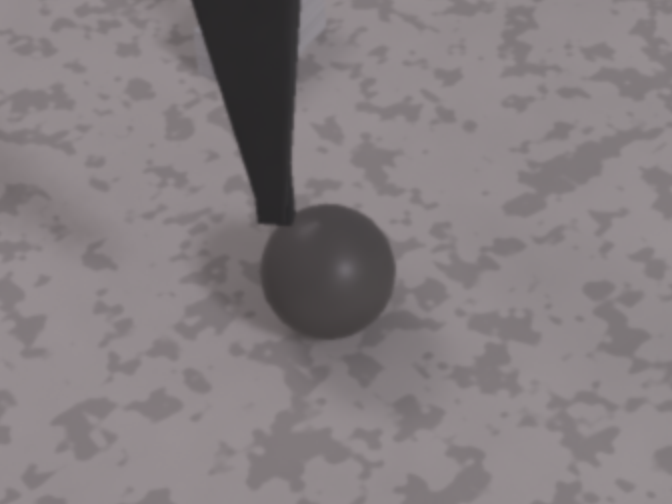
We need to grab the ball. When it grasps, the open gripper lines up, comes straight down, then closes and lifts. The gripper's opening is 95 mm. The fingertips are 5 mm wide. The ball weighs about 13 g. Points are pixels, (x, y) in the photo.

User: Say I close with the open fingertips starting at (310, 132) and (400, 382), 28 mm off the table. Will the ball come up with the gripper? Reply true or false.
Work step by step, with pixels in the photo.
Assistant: Way in: clear.
The fingers overlap it by 6 mm from their tips.
They meet a corner or a slope.
That's too steep for friction to hold.
Answer: false
